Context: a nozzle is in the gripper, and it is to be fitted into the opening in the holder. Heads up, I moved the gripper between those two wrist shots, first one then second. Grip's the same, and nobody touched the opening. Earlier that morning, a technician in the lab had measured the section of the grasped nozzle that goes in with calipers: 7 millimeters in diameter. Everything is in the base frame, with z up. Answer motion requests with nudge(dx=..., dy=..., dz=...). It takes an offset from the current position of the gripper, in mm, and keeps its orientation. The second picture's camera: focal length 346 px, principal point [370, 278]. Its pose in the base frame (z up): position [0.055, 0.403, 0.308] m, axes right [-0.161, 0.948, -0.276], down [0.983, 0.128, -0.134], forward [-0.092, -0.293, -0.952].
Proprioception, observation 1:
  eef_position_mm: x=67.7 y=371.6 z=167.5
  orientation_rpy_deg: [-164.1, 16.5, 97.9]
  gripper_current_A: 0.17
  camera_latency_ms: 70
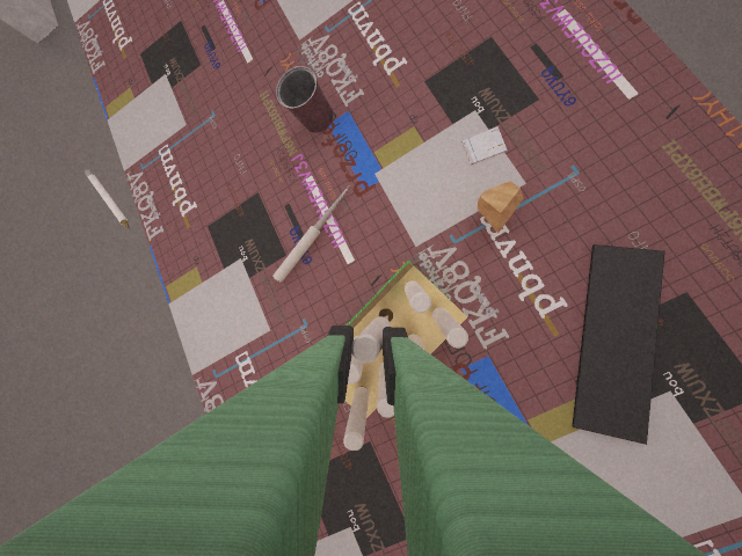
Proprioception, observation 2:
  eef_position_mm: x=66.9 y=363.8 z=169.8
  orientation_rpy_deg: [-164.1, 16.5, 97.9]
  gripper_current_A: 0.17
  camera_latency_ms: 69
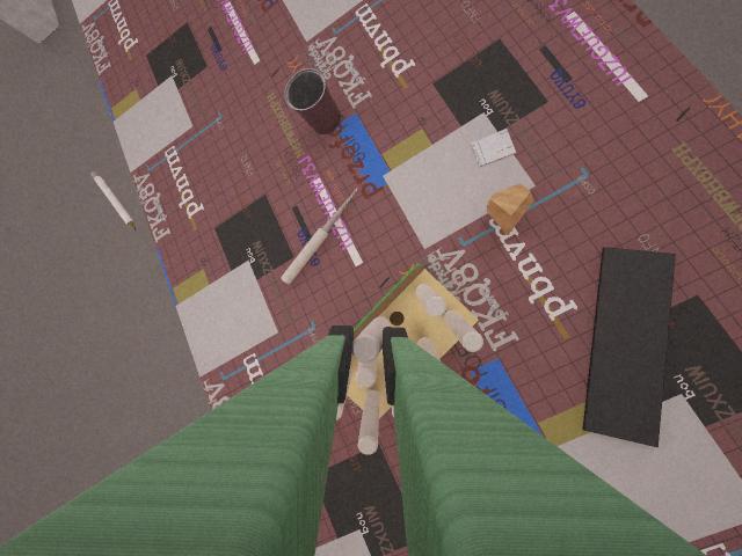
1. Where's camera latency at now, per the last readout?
69 ms

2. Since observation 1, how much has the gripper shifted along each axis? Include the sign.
x=-0.8 y=-7.8 z=2.3
